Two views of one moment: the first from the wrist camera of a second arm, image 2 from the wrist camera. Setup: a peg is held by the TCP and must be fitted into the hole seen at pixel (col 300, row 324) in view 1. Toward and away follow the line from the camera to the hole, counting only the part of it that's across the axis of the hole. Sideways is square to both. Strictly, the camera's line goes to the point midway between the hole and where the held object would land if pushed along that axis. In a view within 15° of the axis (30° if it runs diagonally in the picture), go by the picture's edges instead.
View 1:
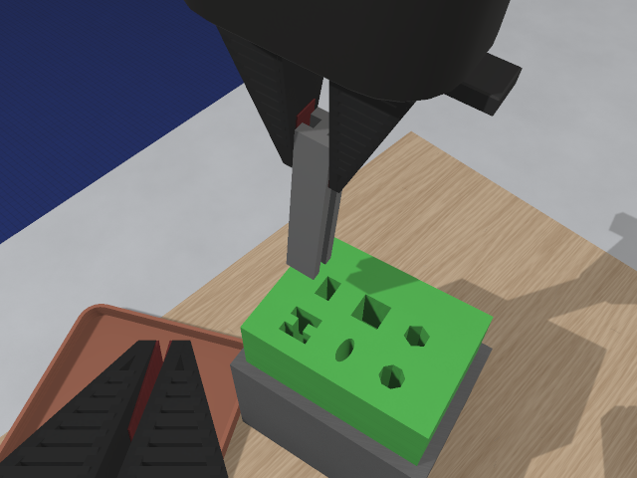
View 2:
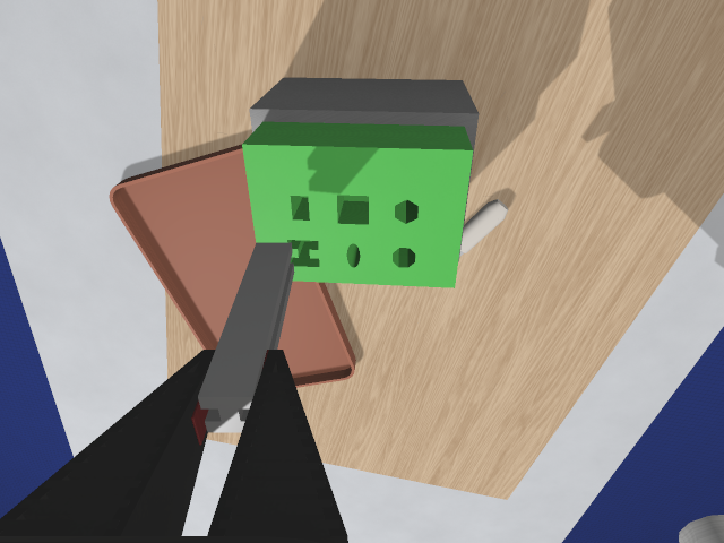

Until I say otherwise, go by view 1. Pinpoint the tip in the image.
(308, 260)
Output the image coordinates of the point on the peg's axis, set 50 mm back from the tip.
(317, 187)
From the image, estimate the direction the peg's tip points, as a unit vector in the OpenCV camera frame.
[-0.08, 0.58, 0.81]
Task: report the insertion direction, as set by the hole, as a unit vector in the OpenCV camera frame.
[-0.01, 0.62, 0.78]
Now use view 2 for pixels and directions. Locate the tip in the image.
(275, 257)
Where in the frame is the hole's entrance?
(303, 253)
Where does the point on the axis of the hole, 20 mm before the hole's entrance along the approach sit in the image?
(295, 276)
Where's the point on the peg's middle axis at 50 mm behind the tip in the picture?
(251, 338)
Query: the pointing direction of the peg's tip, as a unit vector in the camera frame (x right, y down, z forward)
[0.00, -0.55, 0.84]
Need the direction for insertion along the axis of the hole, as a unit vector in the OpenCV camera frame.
[0.08, -0.55, 0.83]
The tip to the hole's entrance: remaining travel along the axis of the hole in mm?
28.7 mm
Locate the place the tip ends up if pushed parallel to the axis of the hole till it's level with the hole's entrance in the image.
(290, 225)
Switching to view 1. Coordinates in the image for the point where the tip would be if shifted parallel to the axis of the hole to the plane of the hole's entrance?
(308, 296)
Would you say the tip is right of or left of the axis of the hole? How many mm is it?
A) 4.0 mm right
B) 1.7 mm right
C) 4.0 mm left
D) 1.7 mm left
A
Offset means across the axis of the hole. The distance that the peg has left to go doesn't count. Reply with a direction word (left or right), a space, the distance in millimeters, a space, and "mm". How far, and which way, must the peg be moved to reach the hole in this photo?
left 4.0 mm
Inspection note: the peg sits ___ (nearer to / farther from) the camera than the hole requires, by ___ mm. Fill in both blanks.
Farther from, 15.5 mm
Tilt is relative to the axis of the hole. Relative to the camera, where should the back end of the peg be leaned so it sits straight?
Away from the camera
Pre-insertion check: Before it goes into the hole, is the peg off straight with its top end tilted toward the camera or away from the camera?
Its top end is tilted 3° toward the camera.
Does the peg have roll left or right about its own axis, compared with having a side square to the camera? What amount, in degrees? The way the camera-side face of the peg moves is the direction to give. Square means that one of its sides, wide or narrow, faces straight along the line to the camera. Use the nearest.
left, 28°
